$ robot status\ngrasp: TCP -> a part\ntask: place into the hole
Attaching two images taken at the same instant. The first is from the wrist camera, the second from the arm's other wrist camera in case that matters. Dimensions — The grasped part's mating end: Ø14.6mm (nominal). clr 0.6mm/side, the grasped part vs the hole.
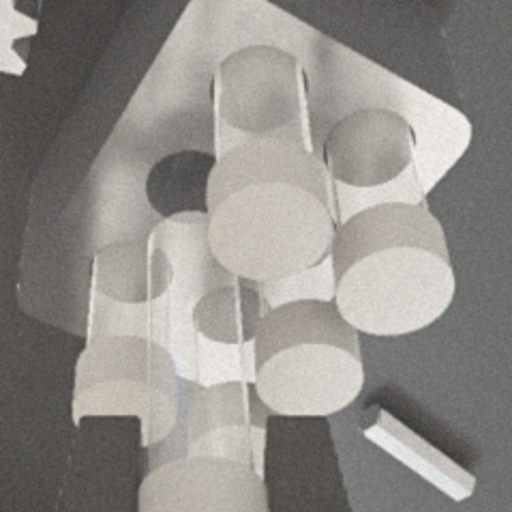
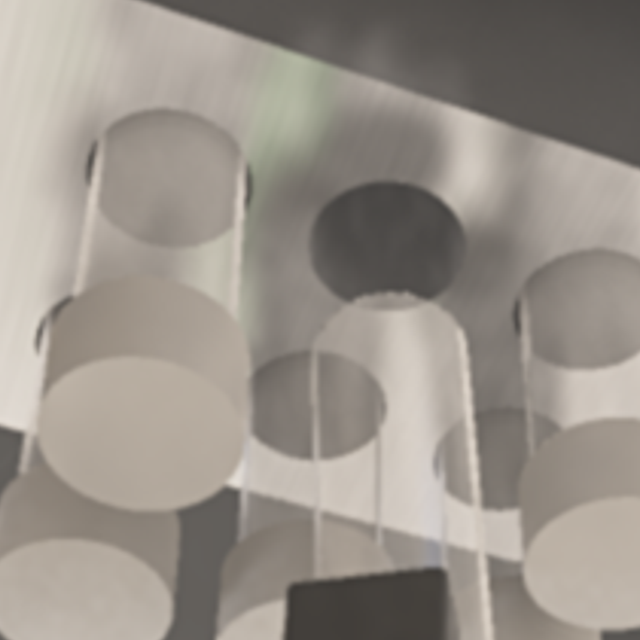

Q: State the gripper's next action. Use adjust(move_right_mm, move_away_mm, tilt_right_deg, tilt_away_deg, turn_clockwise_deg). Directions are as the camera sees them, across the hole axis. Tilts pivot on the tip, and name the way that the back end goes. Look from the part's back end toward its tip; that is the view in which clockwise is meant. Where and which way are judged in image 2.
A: adjust(-0.1, -0.1, -2, -1, 0)
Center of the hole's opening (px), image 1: (190, 188)
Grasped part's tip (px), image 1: (191, 243)
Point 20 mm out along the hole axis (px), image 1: (190, 263)
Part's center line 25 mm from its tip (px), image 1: (195, 347)
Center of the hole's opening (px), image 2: (387, 248)
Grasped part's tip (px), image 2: (389, 347)
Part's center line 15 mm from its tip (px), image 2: (395, 459)
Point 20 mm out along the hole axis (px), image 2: (388, 381)
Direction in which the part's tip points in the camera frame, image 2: [-0.04, -0.79, 0.61]
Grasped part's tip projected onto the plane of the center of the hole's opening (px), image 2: (388, 249)
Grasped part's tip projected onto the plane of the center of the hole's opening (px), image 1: (191, 188)
